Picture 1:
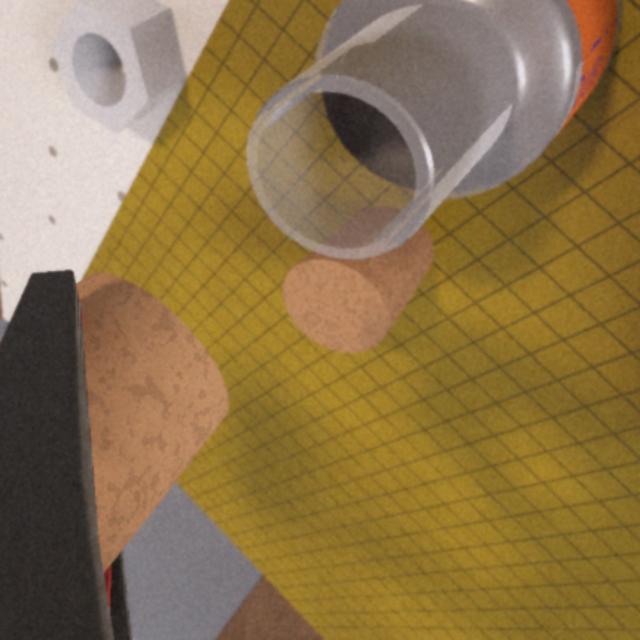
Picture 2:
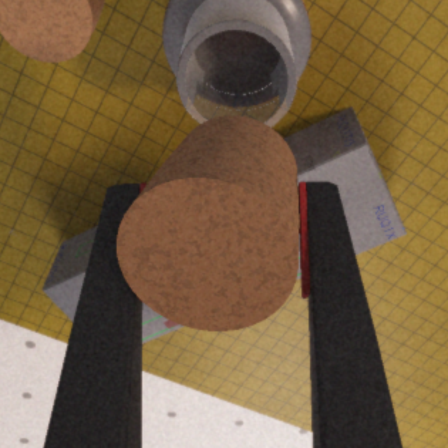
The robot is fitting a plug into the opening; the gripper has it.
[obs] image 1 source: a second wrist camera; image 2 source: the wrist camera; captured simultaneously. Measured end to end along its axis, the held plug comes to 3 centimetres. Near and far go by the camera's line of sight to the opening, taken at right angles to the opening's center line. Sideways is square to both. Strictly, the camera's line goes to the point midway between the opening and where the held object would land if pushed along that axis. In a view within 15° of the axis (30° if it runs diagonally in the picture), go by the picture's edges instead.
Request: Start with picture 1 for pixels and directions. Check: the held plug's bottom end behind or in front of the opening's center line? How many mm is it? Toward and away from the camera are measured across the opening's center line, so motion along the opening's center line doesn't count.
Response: 0.8 mm in front

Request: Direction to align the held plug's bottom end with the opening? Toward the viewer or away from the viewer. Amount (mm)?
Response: 0.8 mm away

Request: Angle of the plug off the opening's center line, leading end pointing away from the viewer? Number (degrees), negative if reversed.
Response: -8

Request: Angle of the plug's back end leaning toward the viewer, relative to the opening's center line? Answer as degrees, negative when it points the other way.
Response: -8

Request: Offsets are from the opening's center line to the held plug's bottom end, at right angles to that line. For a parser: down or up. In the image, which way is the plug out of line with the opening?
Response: down

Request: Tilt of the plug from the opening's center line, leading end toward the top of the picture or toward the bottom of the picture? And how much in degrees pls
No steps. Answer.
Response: 2° up
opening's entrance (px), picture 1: (329, 175)
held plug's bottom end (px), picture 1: (149, 350)
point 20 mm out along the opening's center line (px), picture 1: (257, 240)
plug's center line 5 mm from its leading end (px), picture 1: (120, 378)
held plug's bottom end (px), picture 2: (236, 174)
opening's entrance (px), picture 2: (237, 82)
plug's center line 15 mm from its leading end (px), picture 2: (223, 212)
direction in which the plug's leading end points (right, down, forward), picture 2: [0.07, -0.53, 0.85]
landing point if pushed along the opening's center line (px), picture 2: (237, 87)
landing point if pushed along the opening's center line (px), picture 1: (338, 177)
